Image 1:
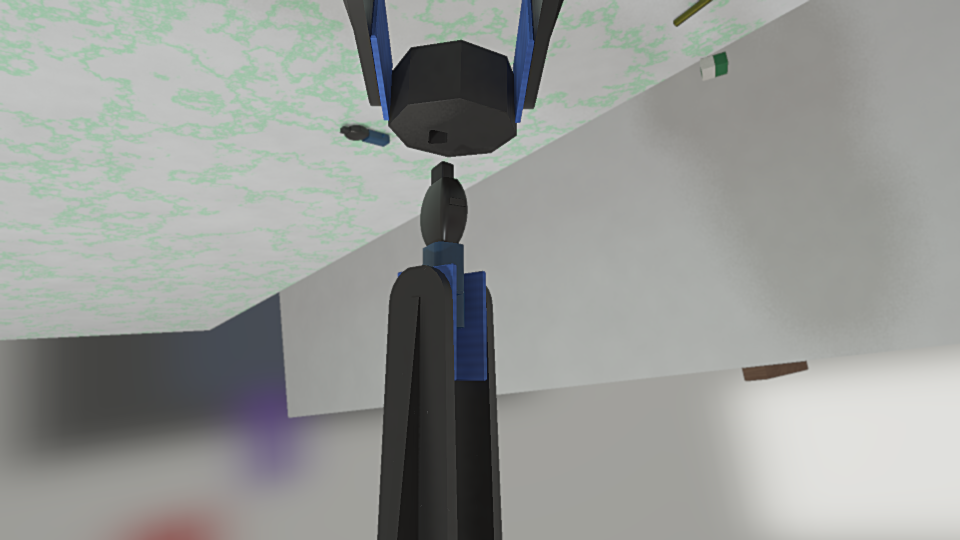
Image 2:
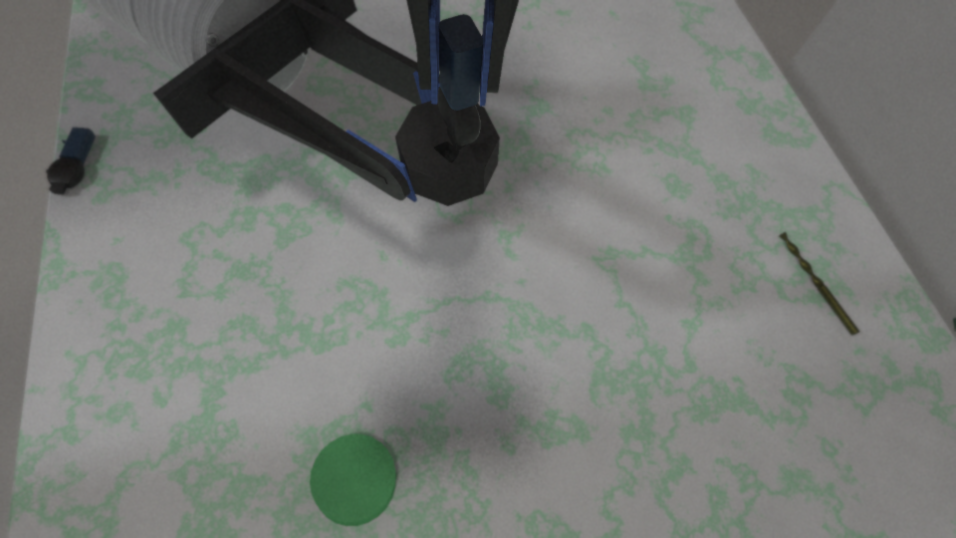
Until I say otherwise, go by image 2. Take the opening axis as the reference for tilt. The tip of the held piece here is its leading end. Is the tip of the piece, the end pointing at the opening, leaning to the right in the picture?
No
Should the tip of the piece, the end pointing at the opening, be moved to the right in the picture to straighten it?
Yes
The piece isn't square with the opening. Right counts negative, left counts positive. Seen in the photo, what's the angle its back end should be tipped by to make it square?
3°
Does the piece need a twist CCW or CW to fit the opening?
It needs a 21° twist CCW.
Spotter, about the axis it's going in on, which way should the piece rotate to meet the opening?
Counterclockwise
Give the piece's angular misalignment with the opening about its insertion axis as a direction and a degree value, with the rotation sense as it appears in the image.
clockwise 21 deg
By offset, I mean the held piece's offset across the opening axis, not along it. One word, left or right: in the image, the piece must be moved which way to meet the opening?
left
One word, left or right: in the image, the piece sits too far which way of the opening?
right
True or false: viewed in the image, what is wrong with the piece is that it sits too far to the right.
True
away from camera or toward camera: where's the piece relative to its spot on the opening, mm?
toward camera, 1.0 mm
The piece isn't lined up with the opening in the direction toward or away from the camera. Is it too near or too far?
Too near
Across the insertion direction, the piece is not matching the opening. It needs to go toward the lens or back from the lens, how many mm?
Back from the lens, 1.0 mm.
